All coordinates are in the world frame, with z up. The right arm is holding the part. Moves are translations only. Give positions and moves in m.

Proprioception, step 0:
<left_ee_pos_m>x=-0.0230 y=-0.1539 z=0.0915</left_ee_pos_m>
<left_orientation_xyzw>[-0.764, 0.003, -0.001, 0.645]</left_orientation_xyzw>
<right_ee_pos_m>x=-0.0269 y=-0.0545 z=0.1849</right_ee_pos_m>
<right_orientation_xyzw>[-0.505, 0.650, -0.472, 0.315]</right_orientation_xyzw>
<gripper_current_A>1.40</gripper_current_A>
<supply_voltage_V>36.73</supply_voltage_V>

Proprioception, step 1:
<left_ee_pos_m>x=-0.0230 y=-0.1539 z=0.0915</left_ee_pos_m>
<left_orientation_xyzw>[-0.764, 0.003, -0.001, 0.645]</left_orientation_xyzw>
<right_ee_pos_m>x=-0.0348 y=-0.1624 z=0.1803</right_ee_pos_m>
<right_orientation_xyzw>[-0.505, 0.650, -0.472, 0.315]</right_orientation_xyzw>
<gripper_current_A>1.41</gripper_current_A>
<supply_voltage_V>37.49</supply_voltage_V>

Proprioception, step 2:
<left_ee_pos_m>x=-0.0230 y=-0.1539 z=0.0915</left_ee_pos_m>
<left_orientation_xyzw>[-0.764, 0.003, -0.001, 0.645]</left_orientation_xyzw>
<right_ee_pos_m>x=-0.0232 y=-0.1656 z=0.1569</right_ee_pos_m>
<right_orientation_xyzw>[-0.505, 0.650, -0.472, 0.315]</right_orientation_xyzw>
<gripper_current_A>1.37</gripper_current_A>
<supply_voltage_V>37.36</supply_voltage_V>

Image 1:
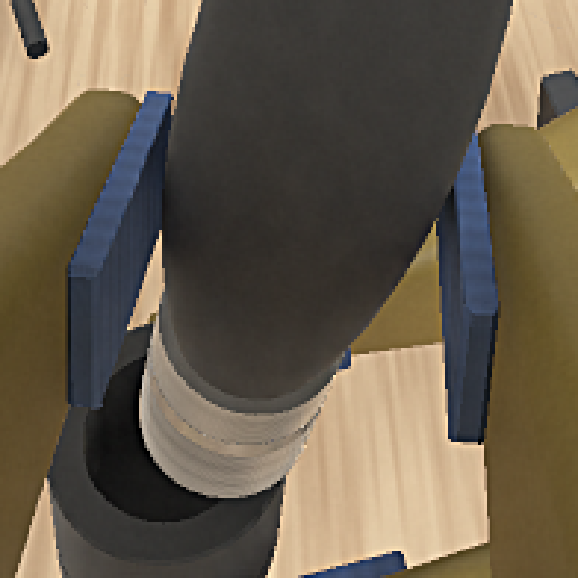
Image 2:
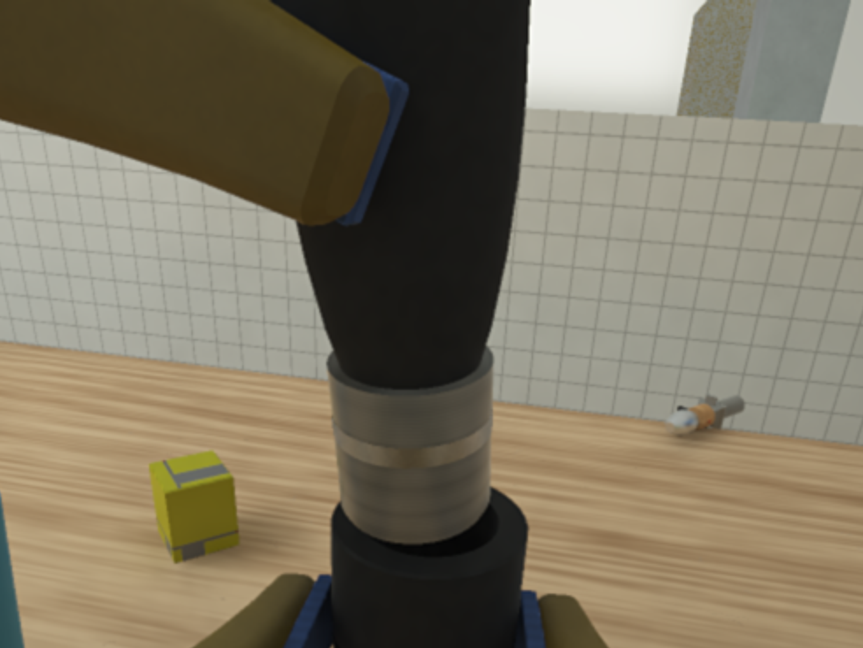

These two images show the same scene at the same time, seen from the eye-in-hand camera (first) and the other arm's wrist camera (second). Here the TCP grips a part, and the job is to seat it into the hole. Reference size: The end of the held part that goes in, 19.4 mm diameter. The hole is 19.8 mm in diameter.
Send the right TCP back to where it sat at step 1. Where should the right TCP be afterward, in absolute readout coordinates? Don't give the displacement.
x=-0.0348 y=-0.1624 z=0.1803
